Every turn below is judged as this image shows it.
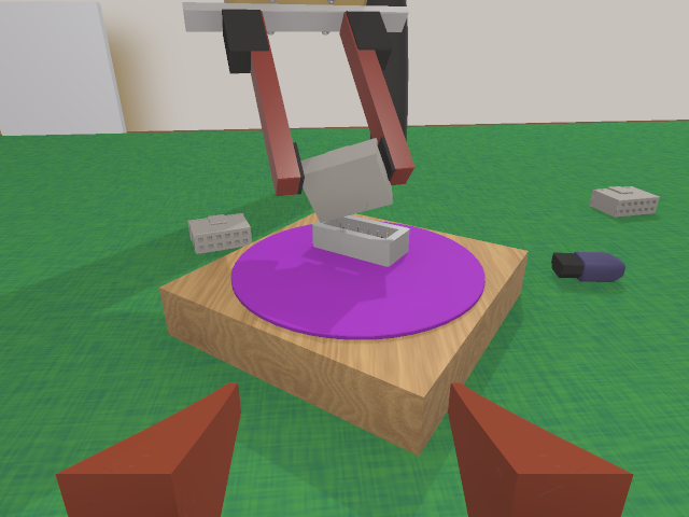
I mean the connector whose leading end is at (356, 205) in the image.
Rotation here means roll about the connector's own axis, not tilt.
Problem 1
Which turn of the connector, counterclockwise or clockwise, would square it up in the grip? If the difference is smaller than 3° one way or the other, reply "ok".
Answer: counterclockwise
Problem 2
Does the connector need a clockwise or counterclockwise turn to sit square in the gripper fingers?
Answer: counterclockwise
